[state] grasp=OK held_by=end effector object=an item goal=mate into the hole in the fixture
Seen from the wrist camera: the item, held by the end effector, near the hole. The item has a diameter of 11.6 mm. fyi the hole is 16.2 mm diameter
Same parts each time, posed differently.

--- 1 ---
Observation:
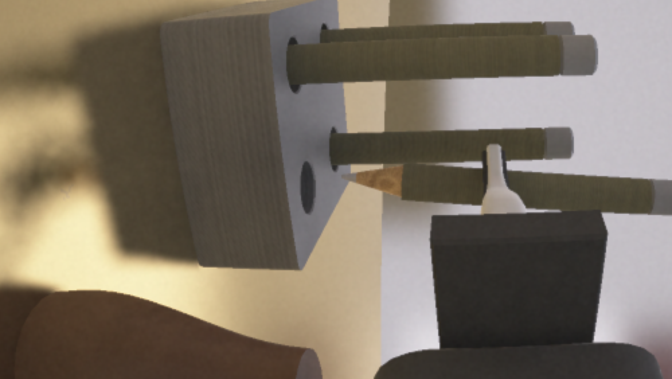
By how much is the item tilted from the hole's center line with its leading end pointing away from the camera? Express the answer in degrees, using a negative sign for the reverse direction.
-3
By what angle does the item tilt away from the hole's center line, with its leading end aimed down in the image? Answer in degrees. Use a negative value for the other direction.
-6

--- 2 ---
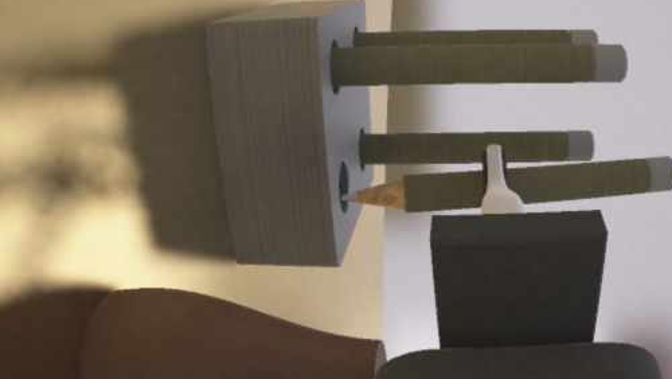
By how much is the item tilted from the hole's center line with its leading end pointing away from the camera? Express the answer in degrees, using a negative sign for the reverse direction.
-6
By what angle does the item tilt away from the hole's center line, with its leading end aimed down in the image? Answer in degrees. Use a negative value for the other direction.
+3

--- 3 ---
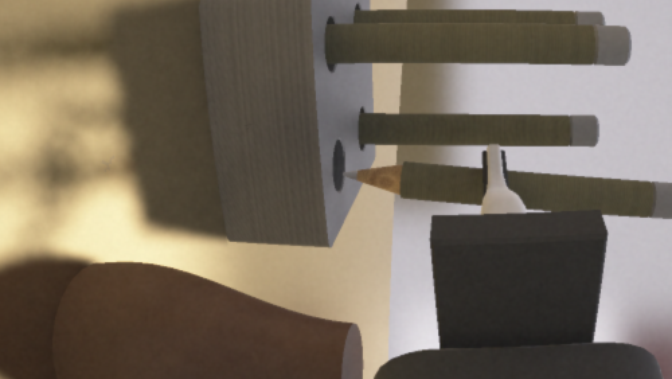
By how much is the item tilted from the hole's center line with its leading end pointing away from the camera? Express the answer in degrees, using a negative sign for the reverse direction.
+1
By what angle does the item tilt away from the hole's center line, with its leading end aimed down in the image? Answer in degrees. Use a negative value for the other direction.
-4

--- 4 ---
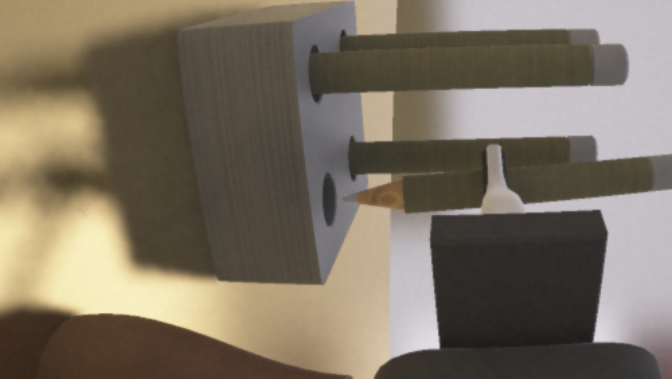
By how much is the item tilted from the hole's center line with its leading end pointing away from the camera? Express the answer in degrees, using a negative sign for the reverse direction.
-4
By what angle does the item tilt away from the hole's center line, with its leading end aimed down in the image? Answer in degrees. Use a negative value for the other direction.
+3

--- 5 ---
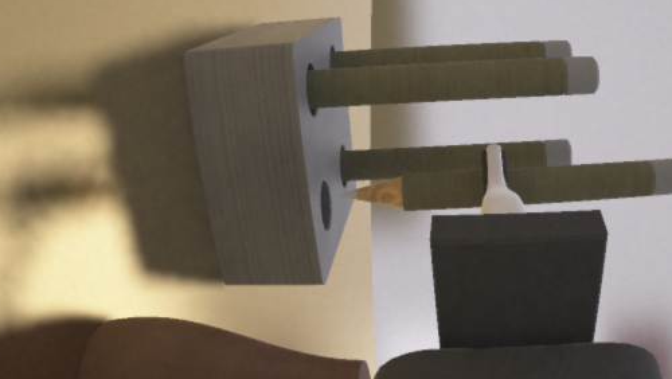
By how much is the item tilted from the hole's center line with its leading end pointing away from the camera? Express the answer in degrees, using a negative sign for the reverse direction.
0
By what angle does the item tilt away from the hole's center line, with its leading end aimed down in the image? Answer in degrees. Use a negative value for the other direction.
0

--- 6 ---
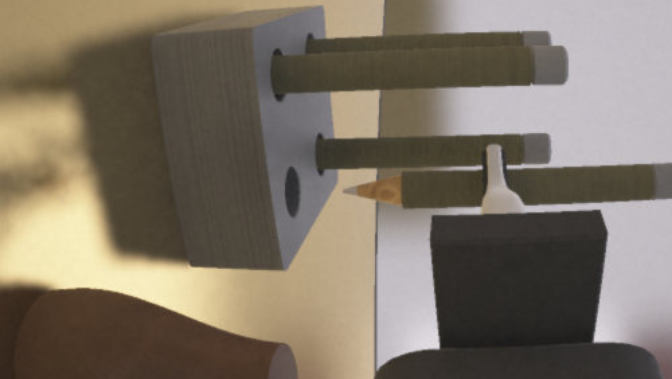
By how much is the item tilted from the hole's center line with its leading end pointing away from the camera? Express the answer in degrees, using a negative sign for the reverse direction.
0
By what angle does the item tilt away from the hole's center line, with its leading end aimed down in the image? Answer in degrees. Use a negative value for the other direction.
0

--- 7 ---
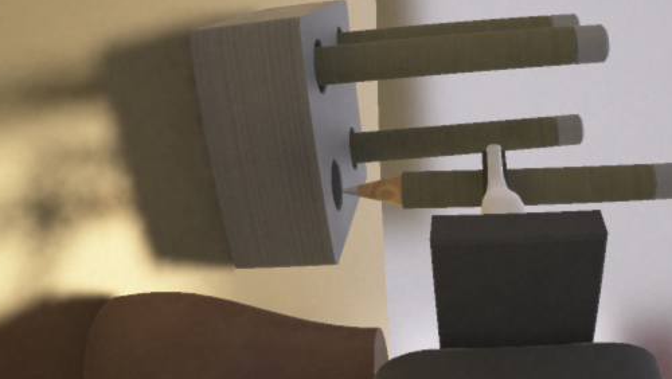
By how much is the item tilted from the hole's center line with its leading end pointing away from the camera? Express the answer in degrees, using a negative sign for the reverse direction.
+2
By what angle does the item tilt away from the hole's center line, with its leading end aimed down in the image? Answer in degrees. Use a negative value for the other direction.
-3
